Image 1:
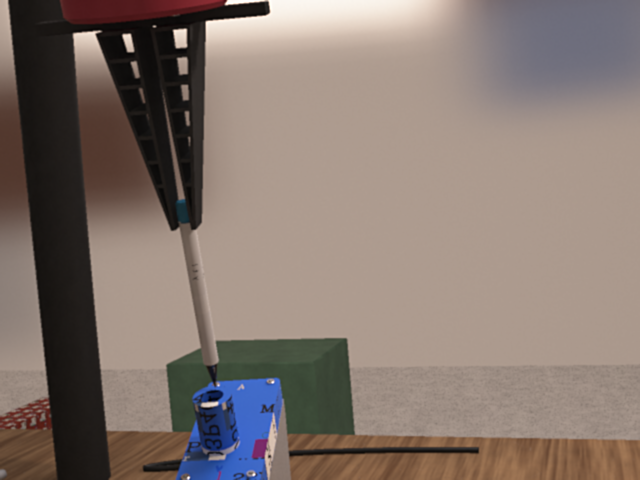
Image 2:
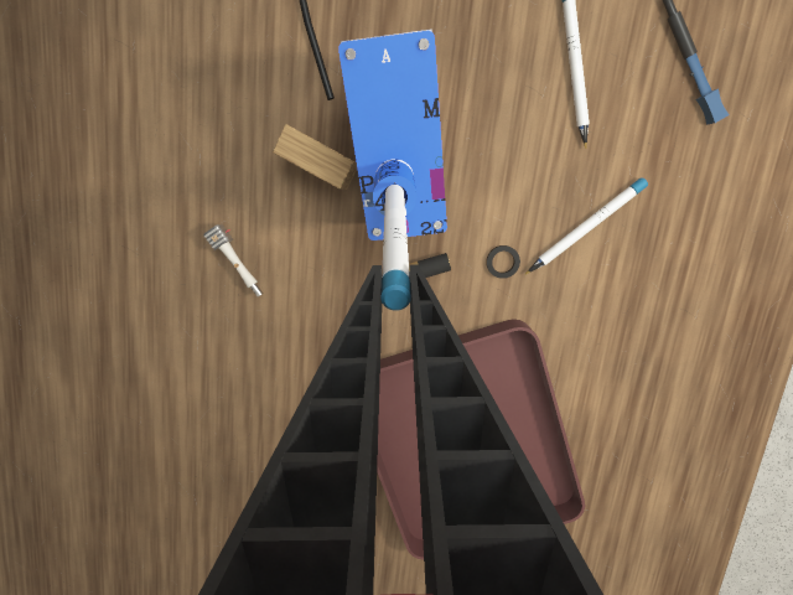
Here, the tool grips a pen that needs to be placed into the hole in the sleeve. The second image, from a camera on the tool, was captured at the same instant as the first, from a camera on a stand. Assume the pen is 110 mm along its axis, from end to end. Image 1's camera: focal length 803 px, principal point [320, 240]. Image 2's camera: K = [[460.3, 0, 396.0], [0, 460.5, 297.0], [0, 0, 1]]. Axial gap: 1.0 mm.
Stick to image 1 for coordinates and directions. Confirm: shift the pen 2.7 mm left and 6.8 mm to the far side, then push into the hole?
Not yet. That move goes the wrong way. Shift the pen 2.7 mm left and 6.8 mm to the near side. Then slide it straight in.
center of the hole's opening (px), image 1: [212, 395]
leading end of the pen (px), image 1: [215, 387]
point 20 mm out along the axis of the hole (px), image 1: [206, 364]
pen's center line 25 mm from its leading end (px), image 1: [208, 347]
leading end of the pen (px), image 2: [394, 183]
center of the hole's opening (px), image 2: [394, 197]
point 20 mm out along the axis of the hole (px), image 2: [394, 211]
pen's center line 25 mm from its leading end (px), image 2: [394, 199]
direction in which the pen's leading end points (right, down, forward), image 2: [-0.01, -0.50, 0.86]
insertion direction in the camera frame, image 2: [-0.01, -0.50, 0.86]
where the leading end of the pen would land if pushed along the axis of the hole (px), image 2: [394, 182]
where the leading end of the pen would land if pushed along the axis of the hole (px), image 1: [215, 388]
